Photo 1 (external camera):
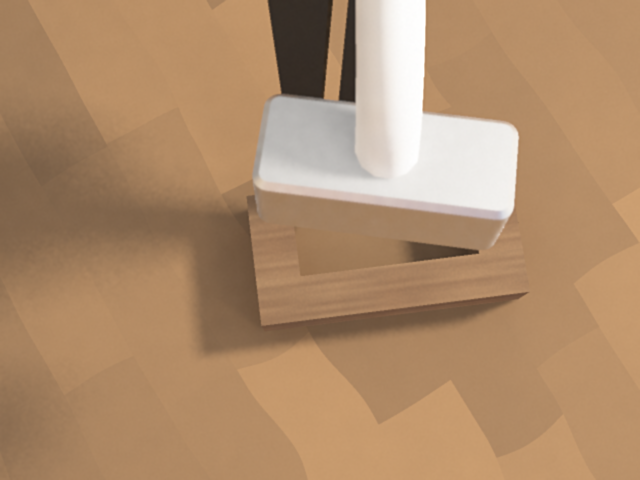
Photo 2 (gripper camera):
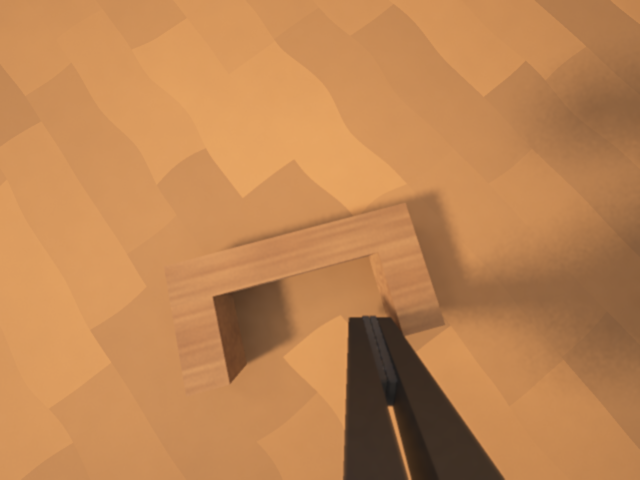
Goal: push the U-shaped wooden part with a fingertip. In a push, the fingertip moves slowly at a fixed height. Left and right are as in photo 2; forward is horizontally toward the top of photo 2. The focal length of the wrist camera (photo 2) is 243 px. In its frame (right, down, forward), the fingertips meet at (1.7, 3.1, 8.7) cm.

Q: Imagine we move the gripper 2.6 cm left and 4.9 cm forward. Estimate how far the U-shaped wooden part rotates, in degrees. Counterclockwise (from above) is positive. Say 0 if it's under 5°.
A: 35
